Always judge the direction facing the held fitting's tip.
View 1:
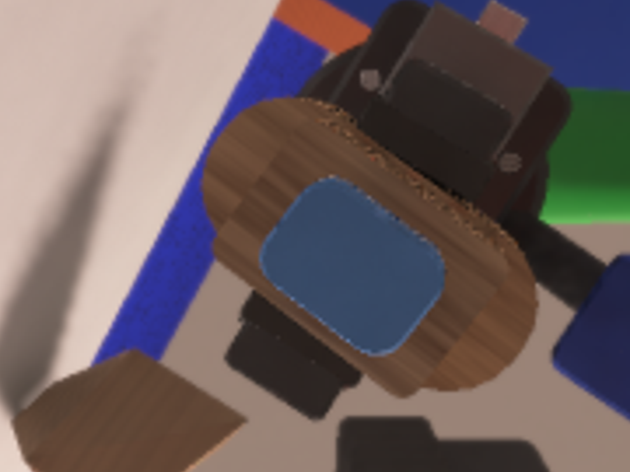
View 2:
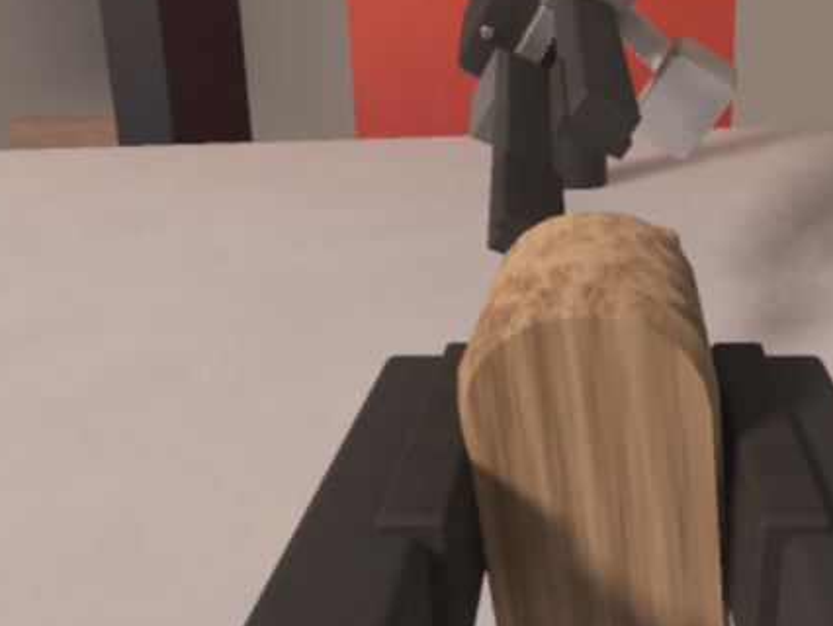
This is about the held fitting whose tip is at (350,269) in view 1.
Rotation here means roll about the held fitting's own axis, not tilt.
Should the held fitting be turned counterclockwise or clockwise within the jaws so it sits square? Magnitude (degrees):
5.1 deg counterclockwise

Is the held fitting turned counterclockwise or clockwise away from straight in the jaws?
clockwise

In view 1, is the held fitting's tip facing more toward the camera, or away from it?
toward
